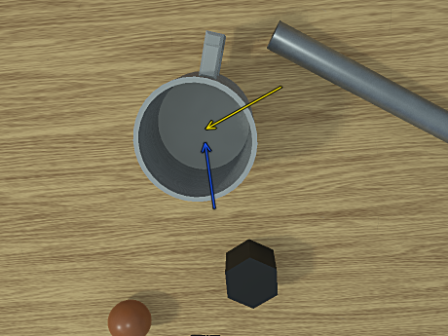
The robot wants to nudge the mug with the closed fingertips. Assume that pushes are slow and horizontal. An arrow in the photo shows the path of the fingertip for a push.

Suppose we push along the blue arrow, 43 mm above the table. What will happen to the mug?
It slides along with almost no turn.
